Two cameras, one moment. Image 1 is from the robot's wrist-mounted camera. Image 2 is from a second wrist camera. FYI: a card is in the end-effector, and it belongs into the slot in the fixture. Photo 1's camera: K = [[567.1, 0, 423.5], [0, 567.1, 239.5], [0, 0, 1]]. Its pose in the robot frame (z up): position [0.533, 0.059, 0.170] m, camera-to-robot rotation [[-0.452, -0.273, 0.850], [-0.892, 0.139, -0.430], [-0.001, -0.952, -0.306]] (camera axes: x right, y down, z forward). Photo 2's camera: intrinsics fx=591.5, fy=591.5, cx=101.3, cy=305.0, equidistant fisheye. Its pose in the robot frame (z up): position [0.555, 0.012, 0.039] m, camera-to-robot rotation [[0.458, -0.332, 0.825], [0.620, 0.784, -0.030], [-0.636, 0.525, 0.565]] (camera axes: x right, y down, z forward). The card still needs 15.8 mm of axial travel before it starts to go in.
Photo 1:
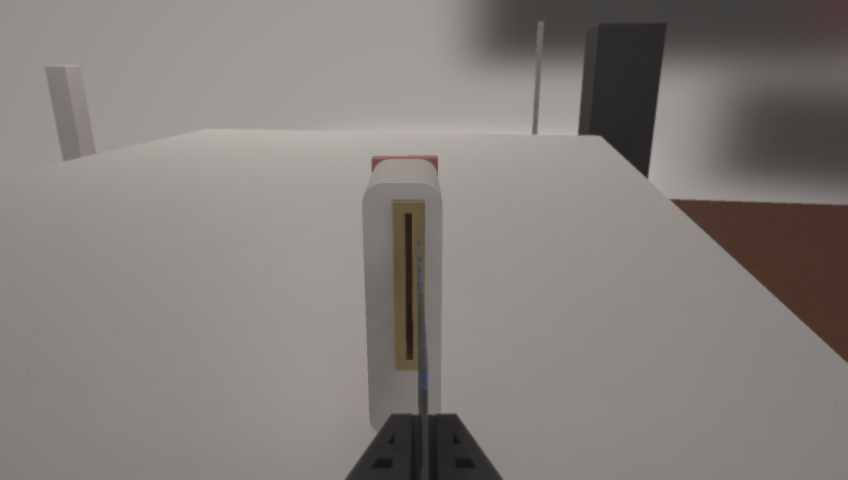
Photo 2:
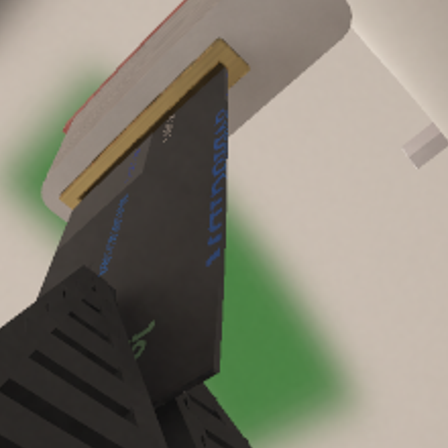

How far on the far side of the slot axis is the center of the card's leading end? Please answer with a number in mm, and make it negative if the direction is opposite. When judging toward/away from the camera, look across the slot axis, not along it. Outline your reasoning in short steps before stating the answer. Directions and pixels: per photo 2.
Photo 2: tip at [143, 144], slot at [147, 137]
Photo 1: tip at [418, 320], slot at [409, 290]
Let g be the gap along the axis, d the offset away from photo 2's camera, and s the offset to the right in photo 2
s ≈ -0.7 mm
In photo 2 it looks 1.8 mm out along the axis: 0.41 g + 0.91 d + 0.01 s = 1.8
In photo 1 it looks 9.7 mm out along the axis: 0.39 g - 0.75 d + 0.53 s = 9.7
Solving: g = 15.9 mm, d = -5.2 mm
So: -5.2
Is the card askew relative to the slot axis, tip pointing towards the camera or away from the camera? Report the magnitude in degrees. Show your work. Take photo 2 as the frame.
Tip at [143, 144]
50 mm back along its center line: [105, 278]
If it were straight, that would be at [119, 271]
The difference has a component of 10.2 px away from the camera
At about 4.76 px/mm, that's 10.2 / 4.76 = 2.1 mm
Its tail end leans asin(2.1 / 50) = 2° that way, so its tip points towards the camera
So: towards, 2°
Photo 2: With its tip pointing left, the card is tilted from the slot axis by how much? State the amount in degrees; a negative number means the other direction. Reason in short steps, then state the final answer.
Tip at [143, 144]
50 mm back along its center line: [105, 278]
If it were straight, that would be at [119, 271]
The difference has a component of 12.0 px left
At about 6.04 px/mm, that's 12.0 / 6.04 = 2.0 mm
Its tail end leans asin(2.0 / 50) = 2° that way, so its tip points right
So: -2
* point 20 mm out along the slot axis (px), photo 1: [408, 315]
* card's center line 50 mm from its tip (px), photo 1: [421, 401]
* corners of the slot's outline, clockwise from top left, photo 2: [78, 199], [220, 62], [226, 68], [85, 204]
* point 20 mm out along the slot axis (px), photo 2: [141, 171]
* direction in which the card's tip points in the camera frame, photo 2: [0.18, -0.67, 0.72]
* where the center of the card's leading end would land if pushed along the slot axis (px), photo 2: [148, 118]
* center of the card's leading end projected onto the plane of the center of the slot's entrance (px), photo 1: [418, 300]
